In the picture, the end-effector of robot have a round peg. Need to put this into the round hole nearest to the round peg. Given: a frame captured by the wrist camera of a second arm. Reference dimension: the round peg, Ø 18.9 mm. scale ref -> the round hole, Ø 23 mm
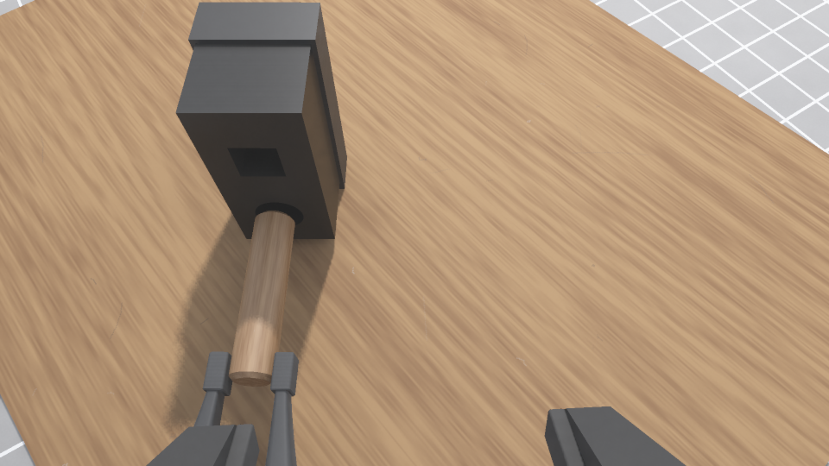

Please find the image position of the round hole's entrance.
(279, 215)
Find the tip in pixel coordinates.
(275, 218)
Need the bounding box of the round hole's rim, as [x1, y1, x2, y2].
[255, 202, 303, 226]
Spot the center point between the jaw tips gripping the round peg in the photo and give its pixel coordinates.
(255, 355)
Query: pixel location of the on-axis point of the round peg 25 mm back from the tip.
(268, 265)
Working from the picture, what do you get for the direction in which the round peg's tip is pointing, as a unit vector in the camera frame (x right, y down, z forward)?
[0.00, -0.87, 0.49]
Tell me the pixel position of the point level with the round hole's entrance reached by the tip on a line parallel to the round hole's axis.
(276, 215)
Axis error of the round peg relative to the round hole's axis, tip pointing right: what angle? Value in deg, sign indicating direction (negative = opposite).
0
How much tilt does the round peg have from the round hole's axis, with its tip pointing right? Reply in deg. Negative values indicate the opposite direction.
0
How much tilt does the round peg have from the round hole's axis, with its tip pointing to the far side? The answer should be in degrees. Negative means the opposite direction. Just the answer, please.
0
